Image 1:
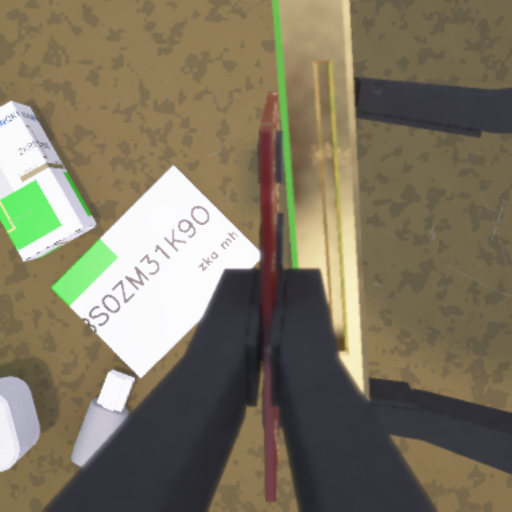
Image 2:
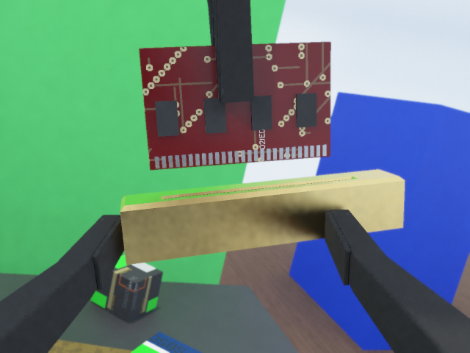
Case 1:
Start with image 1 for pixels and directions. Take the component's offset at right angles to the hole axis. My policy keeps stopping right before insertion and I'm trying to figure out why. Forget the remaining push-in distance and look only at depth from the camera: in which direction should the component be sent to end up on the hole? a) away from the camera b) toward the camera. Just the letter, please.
b
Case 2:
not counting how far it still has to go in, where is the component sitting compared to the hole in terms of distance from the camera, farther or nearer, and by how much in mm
farther, 4 mm
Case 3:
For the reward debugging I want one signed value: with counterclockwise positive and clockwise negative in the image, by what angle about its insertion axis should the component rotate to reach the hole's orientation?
4°
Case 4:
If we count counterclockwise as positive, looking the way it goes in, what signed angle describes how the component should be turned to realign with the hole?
4°
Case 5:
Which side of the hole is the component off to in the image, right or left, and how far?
Left, 11 mm
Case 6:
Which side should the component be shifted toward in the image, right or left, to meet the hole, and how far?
Right, 11 mm
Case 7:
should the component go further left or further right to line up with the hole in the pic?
further right
